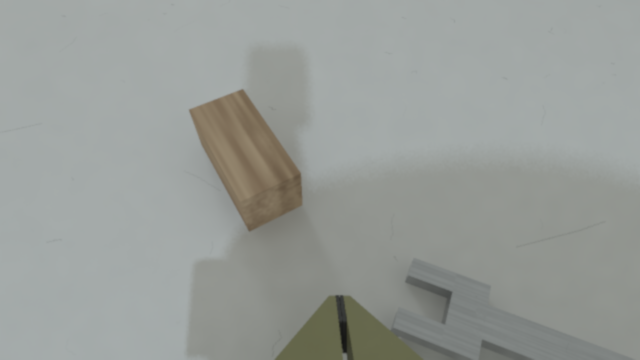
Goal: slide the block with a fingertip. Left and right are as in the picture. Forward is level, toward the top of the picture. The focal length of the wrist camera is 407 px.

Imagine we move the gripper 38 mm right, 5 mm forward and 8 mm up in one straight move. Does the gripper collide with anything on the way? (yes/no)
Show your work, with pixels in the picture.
Path of the gripper's tip: (339, 309) to (433, 291)
Height above the table: 15 mm to 23 mm
Nothing is in the way.
Answer: no

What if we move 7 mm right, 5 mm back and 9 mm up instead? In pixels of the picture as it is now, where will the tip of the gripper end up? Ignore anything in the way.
(358, 315)
